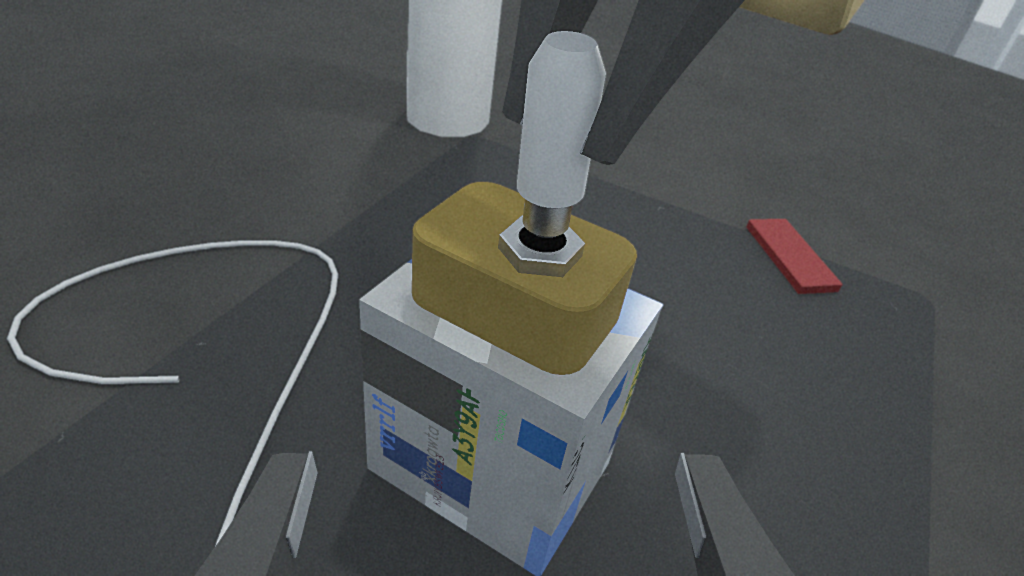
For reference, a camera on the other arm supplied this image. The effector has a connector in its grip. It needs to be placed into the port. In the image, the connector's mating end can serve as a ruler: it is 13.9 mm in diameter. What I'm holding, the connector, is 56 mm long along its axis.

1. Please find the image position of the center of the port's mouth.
(542, 237)

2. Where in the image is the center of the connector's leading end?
(545, 227)

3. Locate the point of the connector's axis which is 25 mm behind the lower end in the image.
(555, 153)

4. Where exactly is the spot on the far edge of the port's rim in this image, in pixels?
(545, 224)

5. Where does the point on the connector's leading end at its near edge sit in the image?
(543, 237)

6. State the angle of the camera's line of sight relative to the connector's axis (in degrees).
53.6

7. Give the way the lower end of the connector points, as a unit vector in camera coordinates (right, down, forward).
[-0.08, 0.74, 0.67]

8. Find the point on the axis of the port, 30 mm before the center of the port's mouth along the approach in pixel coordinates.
(558, 147)

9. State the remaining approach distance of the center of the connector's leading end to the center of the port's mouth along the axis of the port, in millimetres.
3.2 mm

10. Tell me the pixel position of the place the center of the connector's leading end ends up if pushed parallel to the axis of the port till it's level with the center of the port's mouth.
(543, 236)

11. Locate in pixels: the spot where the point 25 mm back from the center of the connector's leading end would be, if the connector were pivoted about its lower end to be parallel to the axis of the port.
(558, 152)

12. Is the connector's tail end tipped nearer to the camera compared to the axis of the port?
Yes

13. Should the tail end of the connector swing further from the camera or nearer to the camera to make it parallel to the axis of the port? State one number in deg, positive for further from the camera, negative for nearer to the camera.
2.1

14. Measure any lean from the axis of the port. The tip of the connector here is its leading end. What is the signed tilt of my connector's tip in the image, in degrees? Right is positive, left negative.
1.5°

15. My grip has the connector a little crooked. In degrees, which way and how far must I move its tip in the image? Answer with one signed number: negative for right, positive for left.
1.5°

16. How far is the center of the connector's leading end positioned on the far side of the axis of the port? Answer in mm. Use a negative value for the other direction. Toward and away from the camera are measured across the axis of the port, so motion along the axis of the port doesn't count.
0.7

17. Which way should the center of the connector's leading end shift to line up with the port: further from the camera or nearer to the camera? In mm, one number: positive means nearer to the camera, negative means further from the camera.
0.7

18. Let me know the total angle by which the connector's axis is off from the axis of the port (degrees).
2.6
